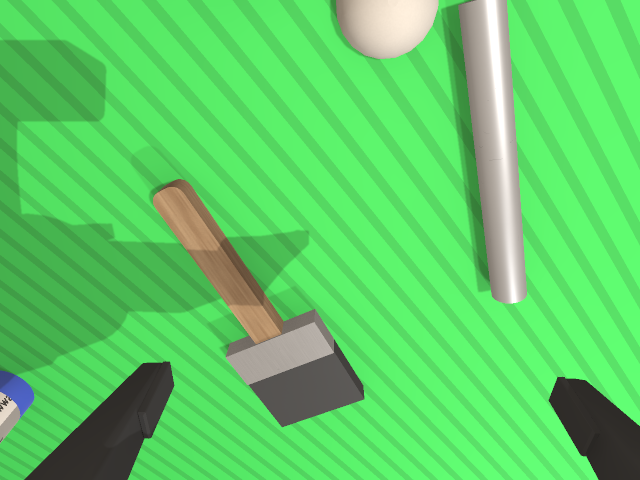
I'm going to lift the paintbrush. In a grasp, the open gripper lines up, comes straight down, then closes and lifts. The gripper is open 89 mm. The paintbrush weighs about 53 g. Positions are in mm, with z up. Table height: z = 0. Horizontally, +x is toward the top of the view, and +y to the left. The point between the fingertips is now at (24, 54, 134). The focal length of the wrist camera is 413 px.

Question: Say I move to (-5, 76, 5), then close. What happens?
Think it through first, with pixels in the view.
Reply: Open fingertips: (221, 237) and (383, 243)
Their height above the table: 5 mm
Way in: a finger hits the paintbrush at (215, 237).
Answer: A finger hits the paintbrush on the way in.
